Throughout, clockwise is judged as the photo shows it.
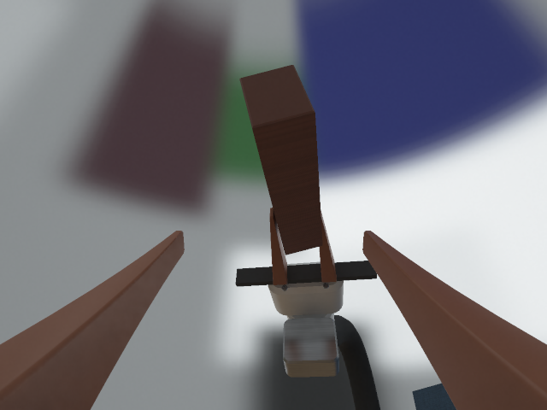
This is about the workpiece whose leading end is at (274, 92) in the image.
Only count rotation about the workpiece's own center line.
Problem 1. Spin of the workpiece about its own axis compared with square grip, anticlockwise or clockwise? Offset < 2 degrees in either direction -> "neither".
Anticlockwise
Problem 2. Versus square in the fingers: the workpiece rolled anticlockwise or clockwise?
Anticlockwise
